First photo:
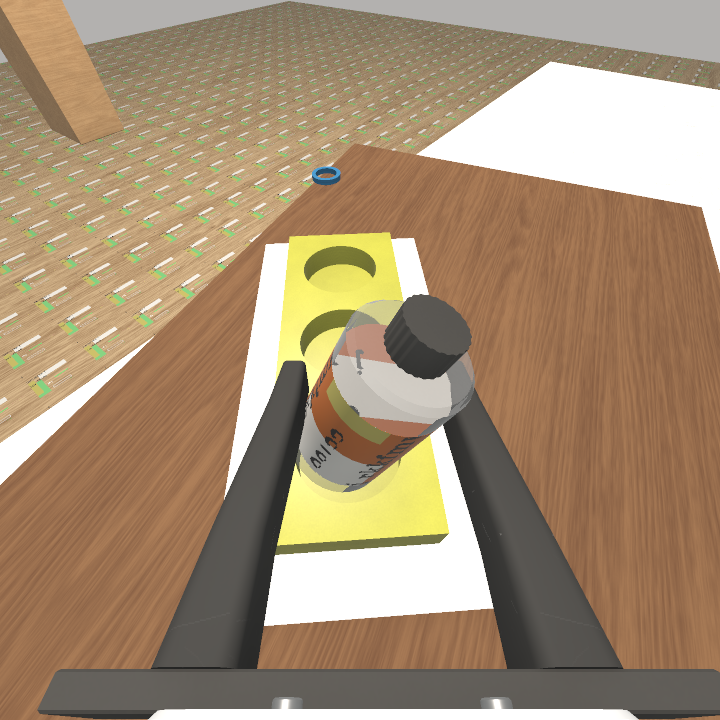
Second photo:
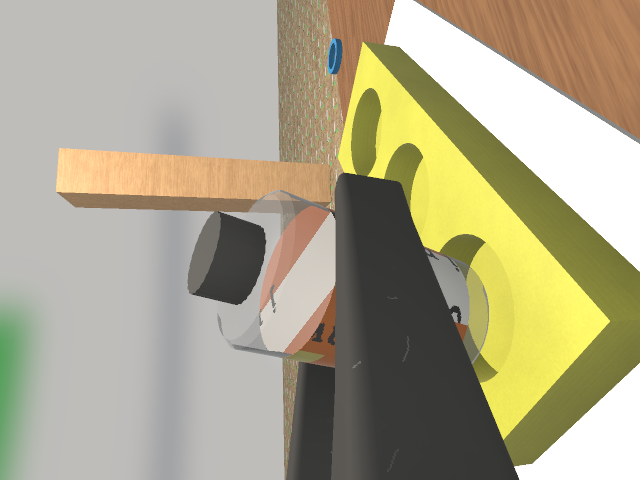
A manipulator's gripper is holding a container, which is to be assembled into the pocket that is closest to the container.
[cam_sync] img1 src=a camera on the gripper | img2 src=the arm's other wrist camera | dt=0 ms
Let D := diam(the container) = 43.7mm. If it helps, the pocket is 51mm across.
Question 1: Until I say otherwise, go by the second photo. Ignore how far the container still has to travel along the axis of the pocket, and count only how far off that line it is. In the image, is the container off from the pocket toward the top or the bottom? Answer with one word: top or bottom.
bottom

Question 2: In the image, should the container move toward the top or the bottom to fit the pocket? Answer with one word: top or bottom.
top

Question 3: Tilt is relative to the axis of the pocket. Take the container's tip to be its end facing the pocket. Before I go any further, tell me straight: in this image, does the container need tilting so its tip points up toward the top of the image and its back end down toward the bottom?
Yes

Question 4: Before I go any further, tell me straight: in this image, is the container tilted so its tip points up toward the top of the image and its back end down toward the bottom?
No

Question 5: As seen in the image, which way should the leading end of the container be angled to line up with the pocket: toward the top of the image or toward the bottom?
top

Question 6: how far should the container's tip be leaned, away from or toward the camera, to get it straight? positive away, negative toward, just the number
-17°

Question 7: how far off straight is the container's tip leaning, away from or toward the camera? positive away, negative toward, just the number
+17°

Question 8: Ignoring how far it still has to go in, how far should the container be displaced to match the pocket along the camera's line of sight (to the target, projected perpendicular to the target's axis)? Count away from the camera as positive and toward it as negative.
-2.3 mm

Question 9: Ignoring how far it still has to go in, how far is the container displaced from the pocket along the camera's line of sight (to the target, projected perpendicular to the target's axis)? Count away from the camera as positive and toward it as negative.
+2.3 mm
